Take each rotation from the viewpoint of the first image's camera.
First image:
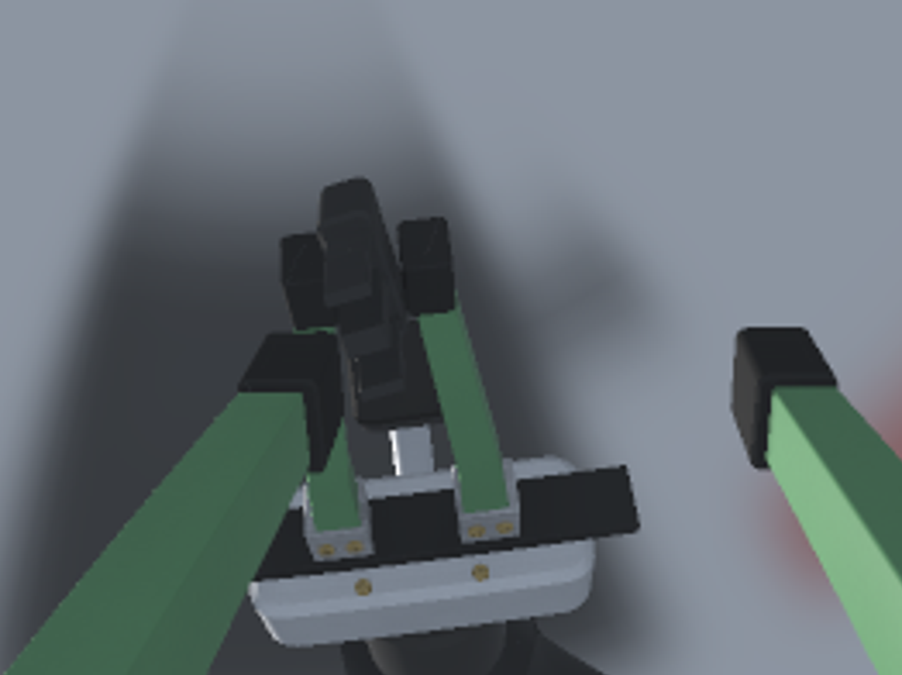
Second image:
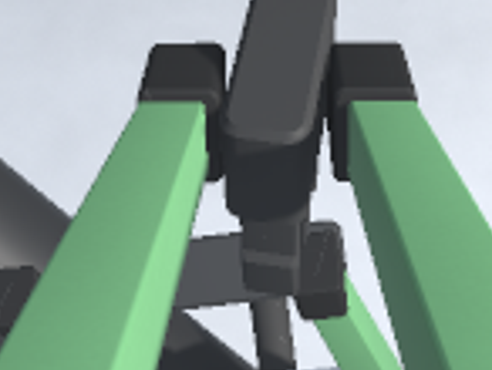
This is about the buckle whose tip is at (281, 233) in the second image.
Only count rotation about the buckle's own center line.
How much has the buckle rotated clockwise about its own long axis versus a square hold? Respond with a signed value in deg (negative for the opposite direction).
-10.1
